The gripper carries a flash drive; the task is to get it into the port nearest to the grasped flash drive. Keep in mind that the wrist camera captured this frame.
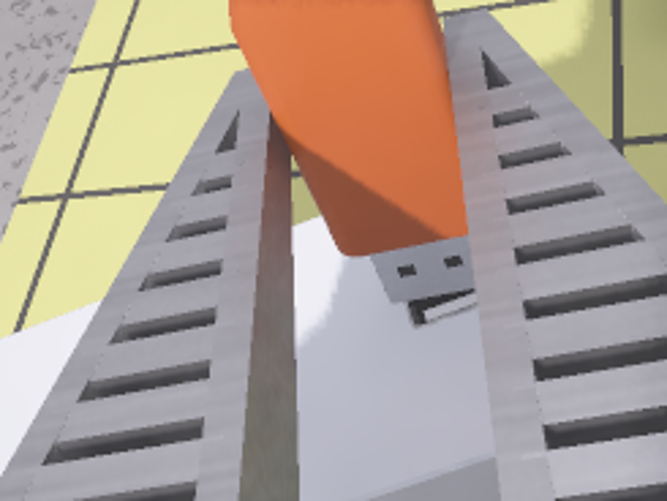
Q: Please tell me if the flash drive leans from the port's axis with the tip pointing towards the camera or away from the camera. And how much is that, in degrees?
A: towards, 2 degrees

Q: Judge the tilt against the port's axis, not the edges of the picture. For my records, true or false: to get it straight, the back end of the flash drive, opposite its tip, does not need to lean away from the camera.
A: True

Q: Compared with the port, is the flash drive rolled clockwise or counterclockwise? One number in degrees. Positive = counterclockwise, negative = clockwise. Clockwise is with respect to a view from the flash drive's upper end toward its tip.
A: -9

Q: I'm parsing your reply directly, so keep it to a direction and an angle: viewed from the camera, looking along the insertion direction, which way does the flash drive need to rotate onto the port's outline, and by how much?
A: counterclockwise 9°

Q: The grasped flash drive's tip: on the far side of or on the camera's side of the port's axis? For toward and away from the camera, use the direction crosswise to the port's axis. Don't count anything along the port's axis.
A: far side

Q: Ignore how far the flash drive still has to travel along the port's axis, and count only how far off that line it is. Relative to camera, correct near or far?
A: Near

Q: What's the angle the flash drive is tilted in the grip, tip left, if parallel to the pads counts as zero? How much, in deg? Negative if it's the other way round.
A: 0

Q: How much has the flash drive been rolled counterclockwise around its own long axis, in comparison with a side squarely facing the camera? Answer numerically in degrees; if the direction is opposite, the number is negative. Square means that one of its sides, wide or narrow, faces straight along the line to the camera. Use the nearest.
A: -12

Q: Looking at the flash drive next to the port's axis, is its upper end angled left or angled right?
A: right

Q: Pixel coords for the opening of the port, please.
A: [460, 292]

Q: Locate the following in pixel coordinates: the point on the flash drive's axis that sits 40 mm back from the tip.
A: [338, 26]

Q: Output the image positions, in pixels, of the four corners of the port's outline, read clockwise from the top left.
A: [405, 293], [504, 256], [517, 290], [414, 327]

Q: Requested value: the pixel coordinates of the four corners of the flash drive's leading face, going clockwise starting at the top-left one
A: [389, 274], [489, 254], [494, 285], [391, 305]

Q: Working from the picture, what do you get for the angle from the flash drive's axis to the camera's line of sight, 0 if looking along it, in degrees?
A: 38 degrees

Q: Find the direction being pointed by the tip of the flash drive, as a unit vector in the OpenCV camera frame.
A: [0.33, 0.68, 0.65]

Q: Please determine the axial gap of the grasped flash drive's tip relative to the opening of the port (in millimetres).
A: 2 mm

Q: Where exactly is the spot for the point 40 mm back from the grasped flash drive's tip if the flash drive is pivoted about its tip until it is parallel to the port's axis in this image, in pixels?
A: [318, 48]

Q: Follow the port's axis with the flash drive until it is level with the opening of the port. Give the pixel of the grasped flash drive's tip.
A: [444, 287]

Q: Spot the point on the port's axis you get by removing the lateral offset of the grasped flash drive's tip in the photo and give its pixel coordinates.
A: [456, 284]

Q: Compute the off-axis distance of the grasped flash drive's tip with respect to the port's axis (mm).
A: 2 mm
